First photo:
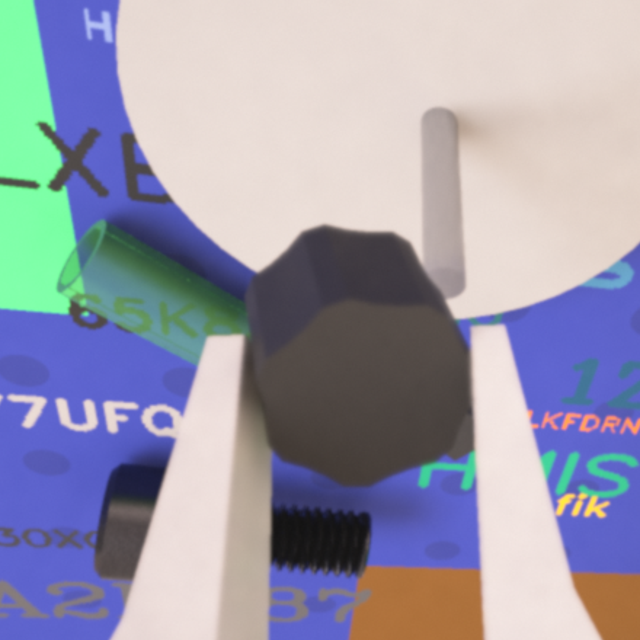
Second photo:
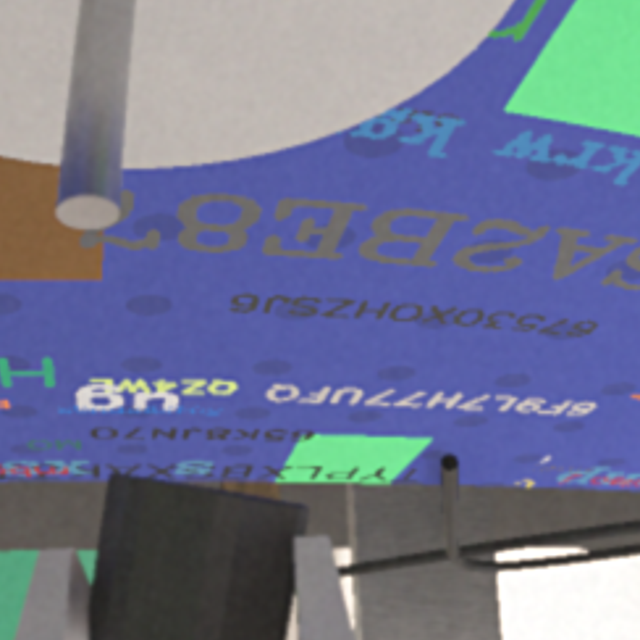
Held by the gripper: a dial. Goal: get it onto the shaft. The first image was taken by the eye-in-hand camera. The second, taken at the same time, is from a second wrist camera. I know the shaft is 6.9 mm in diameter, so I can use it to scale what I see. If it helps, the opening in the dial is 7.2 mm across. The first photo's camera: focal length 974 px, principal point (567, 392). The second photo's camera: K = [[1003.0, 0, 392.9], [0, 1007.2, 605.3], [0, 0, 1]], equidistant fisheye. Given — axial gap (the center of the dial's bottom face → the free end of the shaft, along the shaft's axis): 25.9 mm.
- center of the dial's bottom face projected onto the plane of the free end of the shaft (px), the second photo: (210, 290)
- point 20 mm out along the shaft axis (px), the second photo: (78, 383)
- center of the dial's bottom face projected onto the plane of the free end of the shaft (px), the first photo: (353, 183)
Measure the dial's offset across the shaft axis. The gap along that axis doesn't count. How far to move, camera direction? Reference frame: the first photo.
18.8 mm away from the camera.
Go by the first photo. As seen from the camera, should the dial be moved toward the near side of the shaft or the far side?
far
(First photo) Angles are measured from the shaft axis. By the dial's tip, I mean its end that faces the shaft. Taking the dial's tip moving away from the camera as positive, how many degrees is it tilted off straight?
17°
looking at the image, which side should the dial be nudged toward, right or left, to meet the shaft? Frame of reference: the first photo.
right
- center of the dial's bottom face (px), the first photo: (345, 312)
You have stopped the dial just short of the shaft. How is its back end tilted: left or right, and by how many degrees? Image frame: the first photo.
Right, 11°
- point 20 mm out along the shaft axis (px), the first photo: (447, 378)
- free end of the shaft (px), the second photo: (87, 213)
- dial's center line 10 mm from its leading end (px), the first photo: (358, 352)
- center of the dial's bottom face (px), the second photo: (212, 489)
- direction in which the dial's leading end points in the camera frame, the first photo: [-0.32, -0.52, 0.79]
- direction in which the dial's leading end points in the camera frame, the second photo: [0.18, -0.98, -0.10]
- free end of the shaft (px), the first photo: (444, 283)
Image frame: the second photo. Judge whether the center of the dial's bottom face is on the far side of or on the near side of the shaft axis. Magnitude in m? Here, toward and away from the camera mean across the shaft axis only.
0.0181 m to the far side
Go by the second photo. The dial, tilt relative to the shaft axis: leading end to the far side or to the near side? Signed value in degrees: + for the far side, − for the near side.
-18
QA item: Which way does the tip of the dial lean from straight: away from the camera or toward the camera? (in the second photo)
The tip leans 18° toward the camera.
